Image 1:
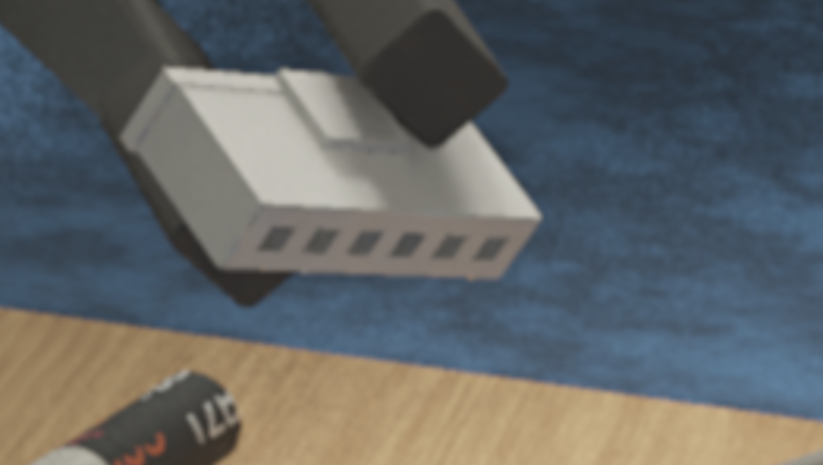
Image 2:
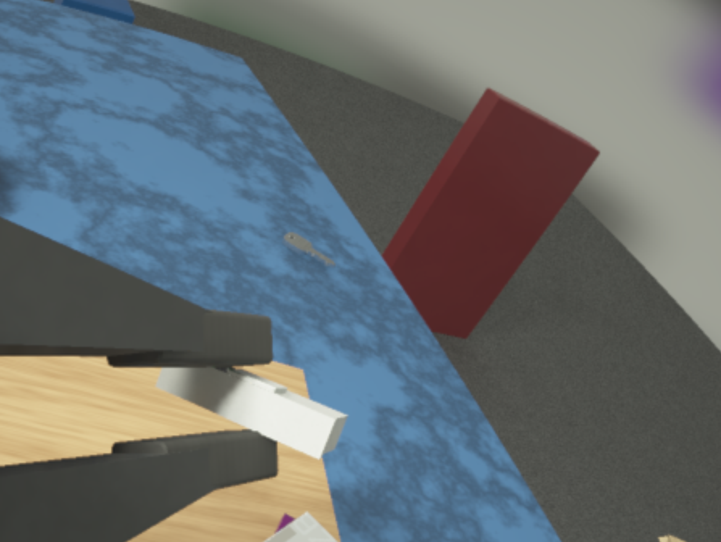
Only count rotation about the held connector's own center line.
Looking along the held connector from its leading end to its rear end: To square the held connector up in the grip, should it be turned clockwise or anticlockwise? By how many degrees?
25° clockwise

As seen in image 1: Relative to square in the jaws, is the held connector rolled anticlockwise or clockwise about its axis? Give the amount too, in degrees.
25° anticlockwise

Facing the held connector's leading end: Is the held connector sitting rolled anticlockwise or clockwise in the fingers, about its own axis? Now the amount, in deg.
25° anticlockwise
